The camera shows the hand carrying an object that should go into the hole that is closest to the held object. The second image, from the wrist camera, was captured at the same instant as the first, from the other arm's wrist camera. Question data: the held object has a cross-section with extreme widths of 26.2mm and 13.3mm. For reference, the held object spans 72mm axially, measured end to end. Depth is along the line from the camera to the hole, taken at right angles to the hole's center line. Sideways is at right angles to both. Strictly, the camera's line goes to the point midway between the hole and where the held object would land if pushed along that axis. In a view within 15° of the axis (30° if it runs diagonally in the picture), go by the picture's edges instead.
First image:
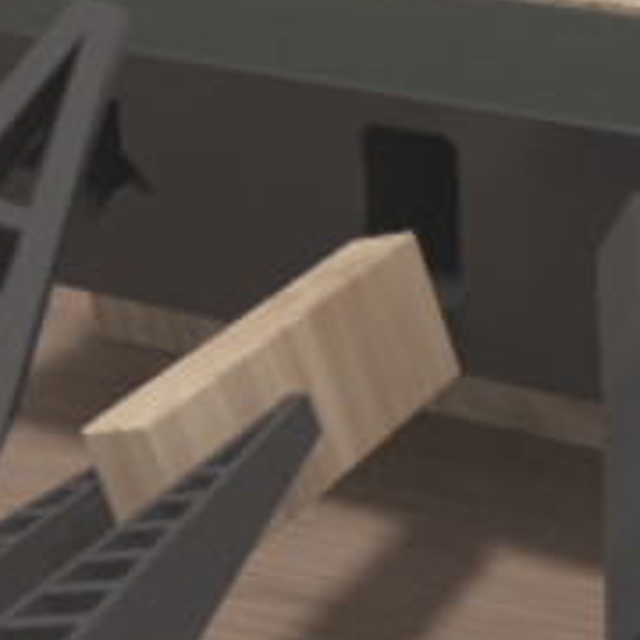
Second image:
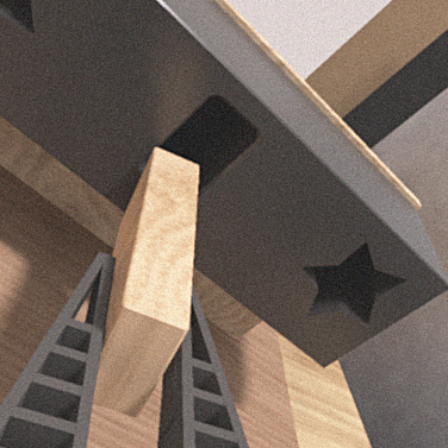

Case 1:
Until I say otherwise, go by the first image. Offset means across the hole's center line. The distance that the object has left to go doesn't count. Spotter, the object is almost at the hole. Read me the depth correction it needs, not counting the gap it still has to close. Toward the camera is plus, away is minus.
+12 mm

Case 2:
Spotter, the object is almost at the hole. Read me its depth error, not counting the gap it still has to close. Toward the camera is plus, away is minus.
-12 mm

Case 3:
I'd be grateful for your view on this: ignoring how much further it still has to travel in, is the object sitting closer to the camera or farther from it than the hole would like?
farther

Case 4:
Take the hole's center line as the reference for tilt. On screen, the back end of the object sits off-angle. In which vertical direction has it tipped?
Up

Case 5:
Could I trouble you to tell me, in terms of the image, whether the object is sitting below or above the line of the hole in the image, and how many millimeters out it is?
Below, 11 mm

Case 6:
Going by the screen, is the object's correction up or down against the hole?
The correction is up on the screen.

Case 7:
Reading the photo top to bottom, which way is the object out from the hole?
Toward the bottom

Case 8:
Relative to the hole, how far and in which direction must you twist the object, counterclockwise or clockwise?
Twist it 20° clockwise.
